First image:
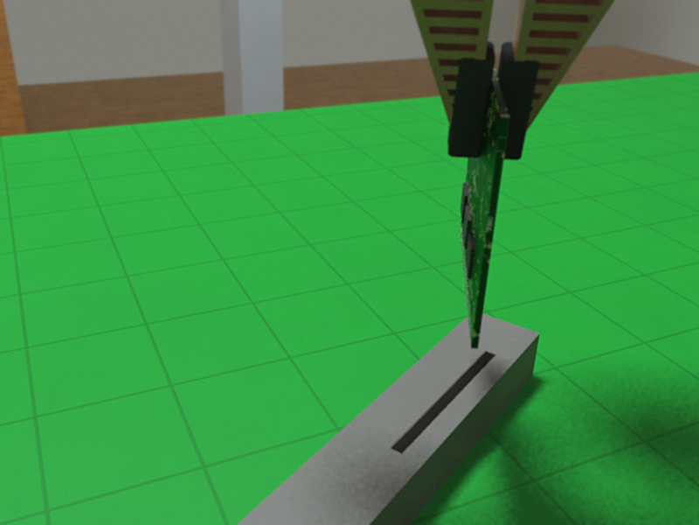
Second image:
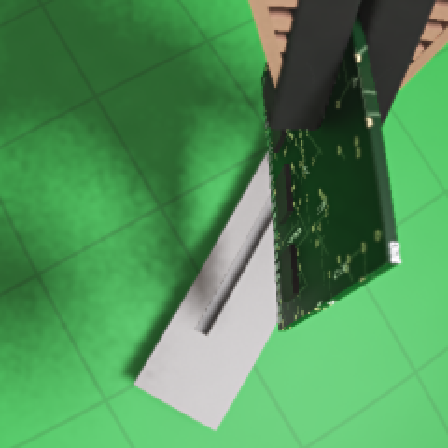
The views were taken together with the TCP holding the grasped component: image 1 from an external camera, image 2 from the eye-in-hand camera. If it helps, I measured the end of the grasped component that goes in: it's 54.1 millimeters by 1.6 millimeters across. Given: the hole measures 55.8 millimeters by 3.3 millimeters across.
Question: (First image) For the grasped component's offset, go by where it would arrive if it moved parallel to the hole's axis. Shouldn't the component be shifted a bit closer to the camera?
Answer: No
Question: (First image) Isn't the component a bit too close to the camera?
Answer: Yes
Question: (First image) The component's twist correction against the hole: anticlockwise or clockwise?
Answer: The twist correction is clockwise.
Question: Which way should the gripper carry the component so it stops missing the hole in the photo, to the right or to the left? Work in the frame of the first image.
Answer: It should carry it to the left.
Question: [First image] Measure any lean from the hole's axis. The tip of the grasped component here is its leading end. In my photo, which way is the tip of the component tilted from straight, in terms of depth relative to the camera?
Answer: Away from the camera
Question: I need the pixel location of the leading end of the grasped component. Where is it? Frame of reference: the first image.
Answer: [467, 284]
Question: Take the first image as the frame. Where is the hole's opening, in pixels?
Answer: [448, 396]
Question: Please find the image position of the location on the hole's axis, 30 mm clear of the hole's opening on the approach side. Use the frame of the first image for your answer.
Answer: [458, 304]
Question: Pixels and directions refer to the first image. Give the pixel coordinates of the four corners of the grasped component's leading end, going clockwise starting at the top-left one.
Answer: [459, 235], [465, 235], [477, 347], [470, 347]
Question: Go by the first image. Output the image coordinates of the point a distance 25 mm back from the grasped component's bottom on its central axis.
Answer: [478, 197]
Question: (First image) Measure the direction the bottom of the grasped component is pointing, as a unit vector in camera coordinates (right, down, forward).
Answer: [-0.02, 0.86, 0.52]
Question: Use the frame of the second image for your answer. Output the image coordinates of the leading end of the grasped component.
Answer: [274, 195]
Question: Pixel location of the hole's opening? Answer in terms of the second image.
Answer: [254, 238]
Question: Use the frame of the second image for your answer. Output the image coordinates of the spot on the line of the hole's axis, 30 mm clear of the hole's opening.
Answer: [276, 210]
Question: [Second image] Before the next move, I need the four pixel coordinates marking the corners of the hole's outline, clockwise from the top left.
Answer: [295, 148], [306, 154], [207, 335], [195, 328]
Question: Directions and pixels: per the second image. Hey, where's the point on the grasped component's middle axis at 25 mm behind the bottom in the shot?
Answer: [302, 142]
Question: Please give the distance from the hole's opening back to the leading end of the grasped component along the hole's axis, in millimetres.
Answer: 36.6
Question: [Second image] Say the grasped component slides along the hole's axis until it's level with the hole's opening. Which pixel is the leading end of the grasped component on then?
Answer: [247, 233]
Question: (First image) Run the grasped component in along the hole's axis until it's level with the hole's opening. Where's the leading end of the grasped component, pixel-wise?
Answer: [454, 399]
